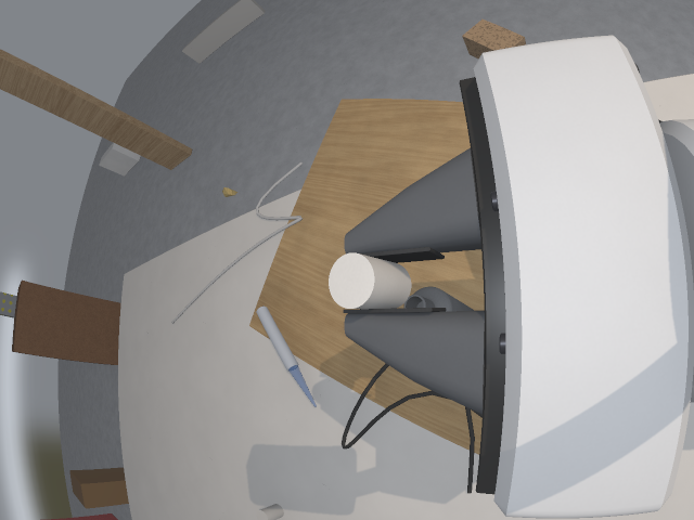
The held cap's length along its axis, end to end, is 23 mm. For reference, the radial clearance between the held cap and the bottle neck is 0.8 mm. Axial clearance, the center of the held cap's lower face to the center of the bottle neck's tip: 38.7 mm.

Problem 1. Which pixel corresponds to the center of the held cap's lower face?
(390, 285)

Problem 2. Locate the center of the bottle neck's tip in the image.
(414, 305)

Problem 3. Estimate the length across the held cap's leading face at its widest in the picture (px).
47 px

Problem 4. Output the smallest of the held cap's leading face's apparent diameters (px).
40 px

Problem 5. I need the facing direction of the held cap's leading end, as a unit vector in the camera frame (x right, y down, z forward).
[0.59, 0.12, 0.80]

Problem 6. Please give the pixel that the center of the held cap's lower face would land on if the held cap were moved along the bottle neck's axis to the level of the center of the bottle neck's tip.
(426, 301)

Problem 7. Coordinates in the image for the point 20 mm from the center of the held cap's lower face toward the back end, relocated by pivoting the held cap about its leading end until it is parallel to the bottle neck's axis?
(361, 273)

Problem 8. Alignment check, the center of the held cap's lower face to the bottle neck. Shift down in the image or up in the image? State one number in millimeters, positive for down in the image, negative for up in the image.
4

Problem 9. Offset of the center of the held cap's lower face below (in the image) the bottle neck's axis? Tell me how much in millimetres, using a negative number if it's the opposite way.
-4

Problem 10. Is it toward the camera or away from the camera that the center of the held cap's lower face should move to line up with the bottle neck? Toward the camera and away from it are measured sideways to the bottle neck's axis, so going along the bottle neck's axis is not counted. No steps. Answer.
away

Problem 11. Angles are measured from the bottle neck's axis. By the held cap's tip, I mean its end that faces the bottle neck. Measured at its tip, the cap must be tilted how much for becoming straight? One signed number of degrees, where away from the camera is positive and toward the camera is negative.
+2°

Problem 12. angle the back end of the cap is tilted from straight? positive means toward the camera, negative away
-2°

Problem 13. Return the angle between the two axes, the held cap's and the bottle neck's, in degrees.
8 degrees
